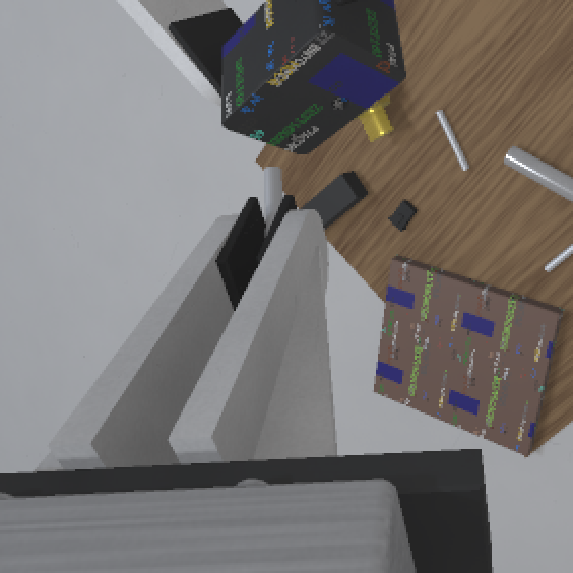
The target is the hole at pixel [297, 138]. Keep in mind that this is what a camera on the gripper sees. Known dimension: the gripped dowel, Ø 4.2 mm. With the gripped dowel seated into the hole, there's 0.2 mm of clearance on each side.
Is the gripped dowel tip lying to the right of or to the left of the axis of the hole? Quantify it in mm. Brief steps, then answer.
Tip at (272, 170), hole at (297, 138)
Gap along the axis ≈ 6.3 mm
Pushed straight in, it lands at (271, 149)
Its miss has a component of 26.2 px to the left
Scale that way ≈ 4.13 px/mm
Offset = 26.2 / 4.13 = 6.3 mm
Final answer: 6.3 mm left
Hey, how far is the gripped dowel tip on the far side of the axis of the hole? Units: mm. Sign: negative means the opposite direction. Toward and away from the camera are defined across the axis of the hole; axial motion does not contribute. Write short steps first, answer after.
Tip at (272, 170), hole at (297, 138)
Gap along the axis ≈ 6.3 mm
Pushed straight in, it lands at (271, 149)
Its miss has a component of 10.5 px further from the camera
Scale that way ≈ 2.25 px/mm
Offset = 10.5 / 2.25 = 4.7 mm
Final answer: 4.7
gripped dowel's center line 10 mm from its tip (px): (273, 205)
